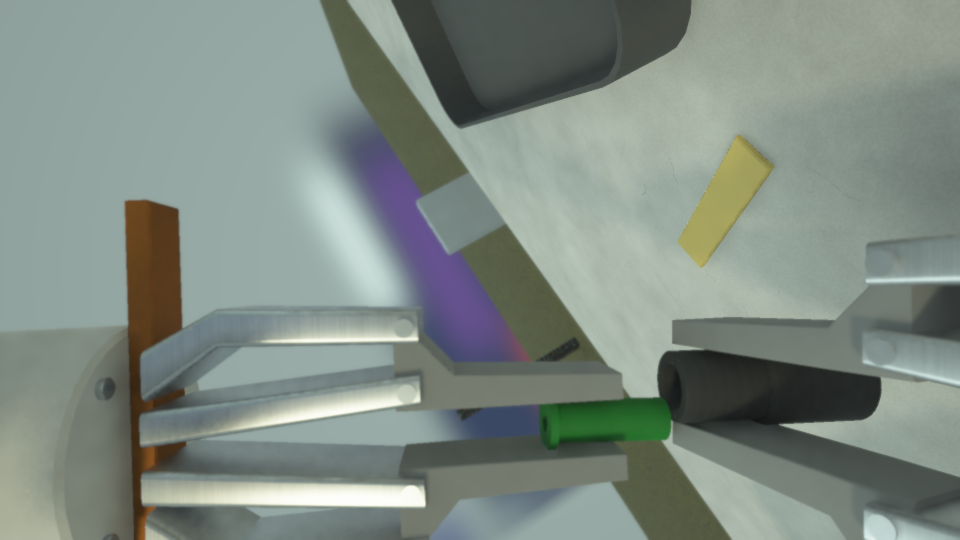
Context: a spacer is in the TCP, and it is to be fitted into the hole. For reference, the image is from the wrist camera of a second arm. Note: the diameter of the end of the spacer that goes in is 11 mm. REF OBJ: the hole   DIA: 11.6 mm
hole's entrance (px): (670, 386)
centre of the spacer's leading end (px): (662, 418)
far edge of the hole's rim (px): (661, 387)
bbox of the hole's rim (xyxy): [661, 363, 680, 409]
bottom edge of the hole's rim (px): (673, 409)
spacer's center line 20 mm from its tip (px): (588, 420)
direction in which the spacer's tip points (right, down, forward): [1.00, 0.01, 0.10]
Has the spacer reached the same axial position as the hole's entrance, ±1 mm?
yes
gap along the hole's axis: 0.4 mm
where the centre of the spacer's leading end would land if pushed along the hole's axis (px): (663, 418)
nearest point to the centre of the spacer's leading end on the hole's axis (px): (669, 386)
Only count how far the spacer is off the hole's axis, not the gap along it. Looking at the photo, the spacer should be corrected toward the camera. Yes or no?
Yes
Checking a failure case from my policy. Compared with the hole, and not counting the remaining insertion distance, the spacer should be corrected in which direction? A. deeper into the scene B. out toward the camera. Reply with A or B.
B
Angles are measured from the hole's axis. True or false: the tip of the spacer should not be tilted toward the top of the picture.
False
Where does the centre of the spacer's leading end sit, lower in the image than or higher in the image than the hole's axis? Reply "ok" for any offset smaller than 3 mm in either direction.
lower
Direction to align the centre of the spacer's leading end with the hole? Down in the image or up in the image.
up
